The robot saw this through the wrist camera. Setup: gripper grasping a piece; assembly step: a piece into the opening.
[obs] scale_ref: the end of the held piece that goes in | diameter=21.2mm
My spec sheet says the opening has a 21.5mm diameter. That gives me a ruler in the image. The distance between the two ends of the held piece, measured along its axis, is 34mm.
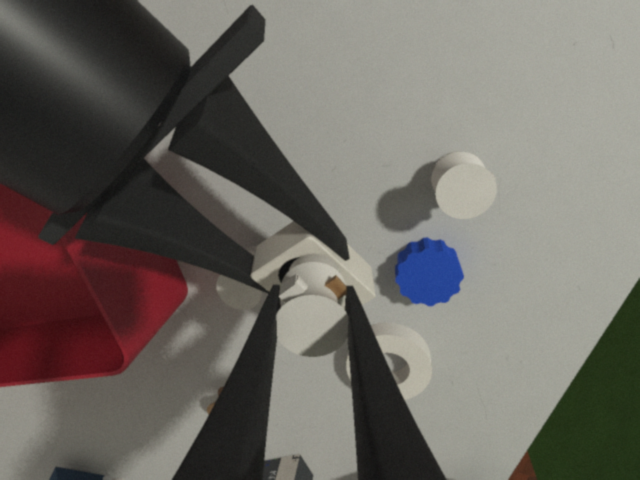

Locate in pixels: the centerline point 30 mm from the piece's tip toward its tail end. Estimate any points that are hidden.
(312, 319)
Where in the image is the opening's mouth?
(304, 276)
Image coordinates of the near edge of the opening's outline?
(304, 257)
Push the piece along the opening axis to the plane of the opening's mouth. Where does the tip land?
(314, 269)
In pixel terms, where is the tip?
(314, 275)
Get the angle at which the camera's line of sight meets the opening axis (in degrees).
45°
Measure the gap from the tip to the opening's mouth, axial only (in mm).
3.7 mm
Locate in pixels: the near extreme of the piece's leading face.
(315, 253)
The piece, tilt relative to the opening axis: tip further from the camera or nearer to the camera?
further
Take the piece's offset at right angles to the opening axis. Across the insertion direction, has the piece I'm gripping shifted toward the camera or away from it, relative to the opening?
It has shifted toward the camera.
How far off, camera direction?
4.1 mm too close to the camera.
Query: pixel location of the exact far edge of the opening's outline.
(304, 293)
